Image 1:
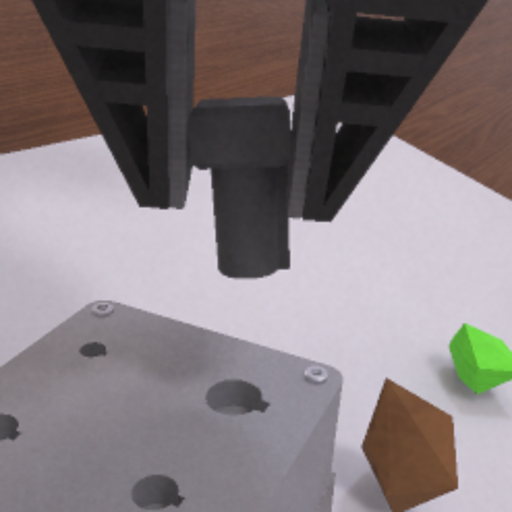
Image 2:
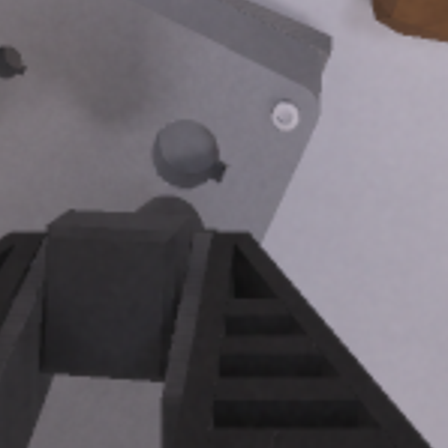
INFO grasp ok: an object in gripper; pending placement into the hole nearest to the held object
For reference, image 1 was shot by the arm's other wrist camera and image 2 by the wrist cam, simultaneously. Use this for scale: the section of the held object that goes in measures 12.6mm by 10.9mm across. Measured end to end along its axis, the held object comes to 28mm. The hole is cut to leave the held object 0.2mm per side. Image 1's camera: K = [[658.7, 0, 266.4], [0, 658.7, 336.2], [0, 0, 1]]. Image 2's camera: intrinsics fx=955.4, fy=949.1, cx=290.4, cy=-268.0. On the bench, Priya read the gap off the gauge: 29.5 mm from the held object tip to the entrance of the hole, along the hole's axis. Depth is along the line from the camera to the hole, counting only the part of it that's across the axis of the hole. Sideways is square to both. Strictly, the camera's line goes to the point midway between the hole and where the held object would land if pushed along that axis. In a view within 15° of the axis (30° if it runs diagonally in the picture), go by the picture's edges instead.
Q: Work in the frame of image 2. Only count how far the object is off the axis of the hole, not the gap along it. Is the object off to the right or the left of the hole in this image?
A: The right
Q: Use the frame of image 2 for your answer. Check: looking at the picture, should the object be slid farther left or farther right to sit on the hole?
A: Farther left
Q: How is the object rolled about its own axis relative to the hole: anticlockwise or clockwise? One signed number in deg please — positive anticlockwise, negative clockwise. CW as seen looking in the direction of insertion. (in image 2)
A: 25
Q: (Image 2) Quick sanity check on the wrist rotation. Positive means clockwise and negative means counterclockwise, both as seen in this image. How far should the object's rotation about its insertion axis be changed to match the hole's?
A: 25°
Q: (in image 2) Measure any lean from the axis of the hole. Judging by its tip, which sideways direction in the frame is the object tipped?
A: Right
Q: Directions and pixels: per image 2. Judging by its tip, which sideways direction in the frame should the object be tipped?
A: Left
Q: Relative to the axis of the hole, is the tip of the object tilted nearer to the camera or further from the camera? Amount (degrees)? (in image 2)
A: 6° further
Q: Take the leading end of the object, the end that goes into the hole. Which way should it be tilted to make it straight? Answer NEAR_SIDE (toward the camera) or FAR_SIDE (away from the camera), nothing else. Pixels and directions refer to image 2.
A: NEAR_SIDE
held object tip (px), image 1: (249, 269)
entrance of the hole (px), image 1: (233, 396)
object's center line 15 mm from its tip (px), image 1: (244, 183)
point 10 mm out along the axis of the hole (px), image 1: (234, 355)
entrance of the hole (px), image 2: (184, 154)
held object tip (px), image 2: (167, 236)
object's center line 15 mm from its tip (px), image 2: (137, 269)
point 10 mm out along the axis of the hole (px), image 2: (174, 176)
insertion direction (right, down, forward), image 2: [0.05, 0.09, 0.99]
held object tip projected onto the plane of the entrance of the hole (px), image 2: (198, 161)
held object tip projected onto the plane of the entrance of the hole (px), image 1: (245, 400)
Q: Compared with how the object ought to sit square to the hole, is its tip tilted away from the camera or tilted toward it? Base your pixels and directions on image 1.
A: Toward it
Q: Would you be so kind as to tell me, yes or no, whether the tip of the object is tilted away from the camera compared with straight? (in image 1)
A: No
